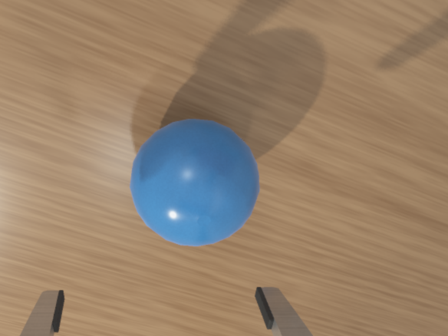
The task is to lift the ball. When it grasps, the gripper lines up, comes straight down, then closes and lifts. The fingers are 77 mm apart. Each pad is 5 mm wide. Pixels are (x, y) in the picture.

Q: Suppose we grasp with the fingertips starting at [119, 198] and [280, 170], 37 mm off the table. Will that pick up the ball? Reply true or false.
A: true
